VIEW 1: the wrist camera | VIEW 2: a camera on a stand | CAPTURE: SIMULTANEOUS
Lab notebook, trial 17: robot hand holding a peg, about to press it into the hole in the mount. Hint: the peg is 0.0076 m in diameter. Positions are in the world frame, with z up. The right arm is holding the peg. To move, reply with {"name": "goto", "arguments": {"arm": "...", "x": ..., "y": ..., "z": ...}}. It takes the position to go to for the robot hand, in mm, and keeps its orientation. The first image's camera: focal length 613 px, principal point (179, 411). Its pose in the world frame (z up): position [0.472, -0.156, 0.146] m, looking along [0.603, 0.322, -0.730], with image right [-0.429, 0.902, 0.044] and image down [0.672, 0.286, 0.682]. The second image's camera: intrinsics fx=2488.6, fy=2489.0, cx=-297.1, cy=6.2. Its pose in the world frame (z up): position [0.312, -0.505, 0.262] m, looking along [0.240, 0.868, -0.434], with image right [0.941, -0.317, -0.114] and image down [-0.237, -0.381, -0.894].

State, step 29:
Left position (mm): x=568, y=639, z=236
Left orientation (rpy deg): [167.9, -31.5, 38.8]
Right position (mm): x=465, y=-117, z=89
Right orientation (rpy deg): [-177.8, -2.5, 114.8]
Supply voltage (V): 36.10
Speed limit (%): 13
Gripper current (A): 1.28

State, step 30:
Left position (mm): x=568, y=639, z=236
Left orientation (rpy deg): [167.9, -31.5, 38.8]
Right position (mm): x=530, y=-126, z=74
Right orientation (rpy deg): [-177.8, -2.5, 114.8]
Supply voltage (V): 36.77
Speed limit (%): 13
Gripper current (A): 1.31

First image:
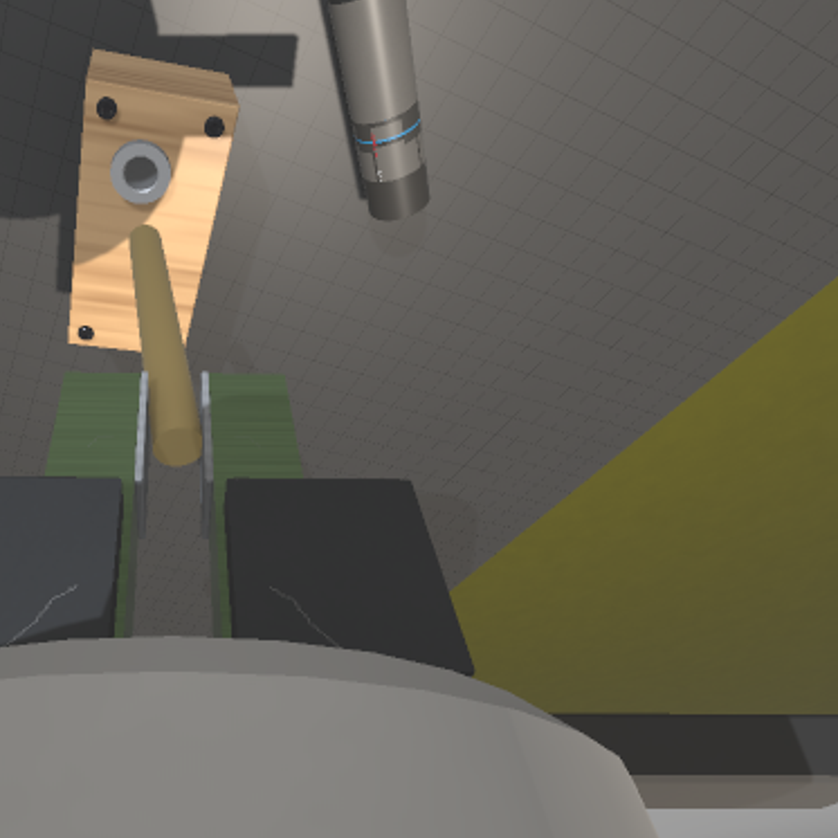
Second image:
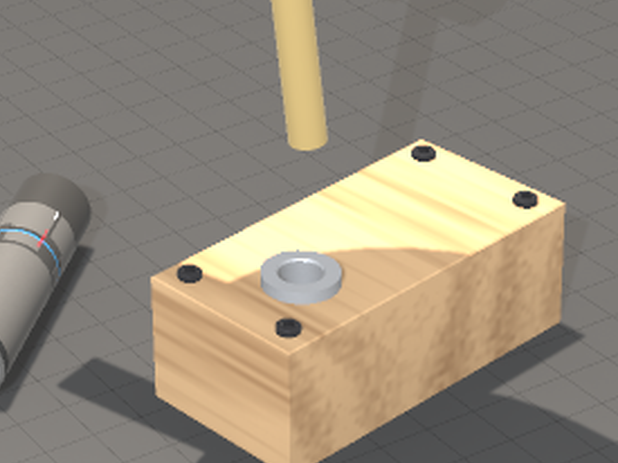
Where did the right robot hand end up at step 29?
x=465, y=-117, z=89

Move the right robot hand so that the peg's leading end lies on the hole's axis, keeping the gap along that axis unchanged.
{"name": "goto", "arguments": {"arm": "right", "x": 526, "y": -129, "z": 74}}
